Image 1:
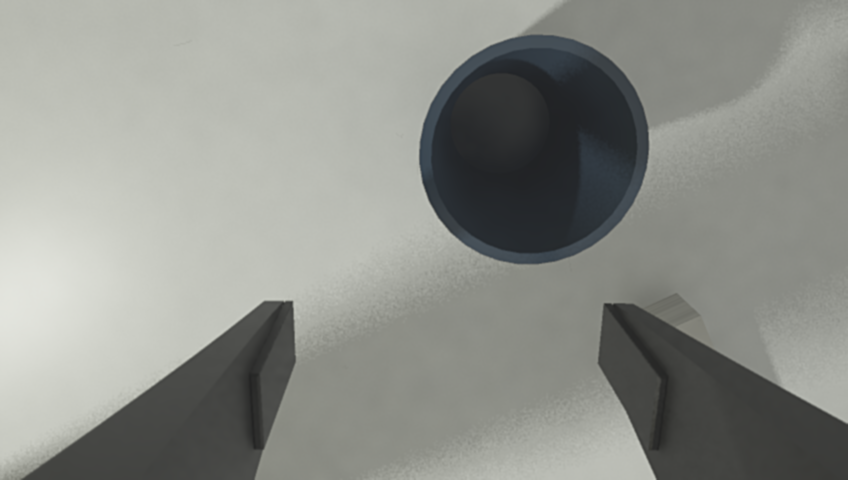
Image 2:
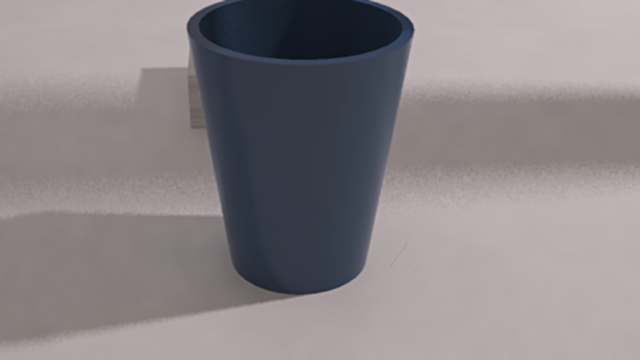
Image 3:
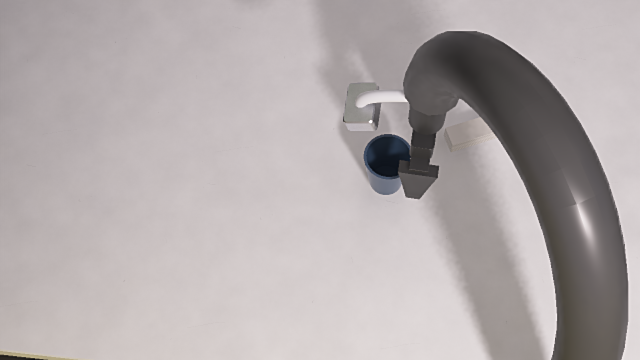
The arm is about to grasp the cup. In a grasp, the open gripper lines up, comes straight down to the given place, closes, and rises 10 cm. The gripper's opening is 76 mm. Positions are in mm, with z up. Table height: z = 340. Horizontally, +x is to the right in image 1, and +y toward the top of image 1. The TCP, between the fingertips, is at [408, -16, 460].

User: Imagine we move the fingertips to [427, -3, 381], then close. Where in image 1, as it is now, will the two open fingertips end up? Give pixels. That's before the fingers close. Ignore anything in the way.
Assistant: [382, 206] and [594, 208]

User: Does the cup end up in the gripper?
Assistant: Yes

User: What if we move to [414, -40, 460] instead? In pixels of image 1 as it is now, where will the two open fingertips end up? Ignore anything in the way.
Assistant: [321, 416] and [614, 417]

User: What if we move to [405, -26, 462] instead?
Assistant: [281, 371] and [584, 372]

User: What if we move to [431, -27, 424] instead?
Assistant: [390, 315] and [639, 316]

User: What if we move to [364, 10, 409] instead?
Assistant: [174, 186] and [420, 188]
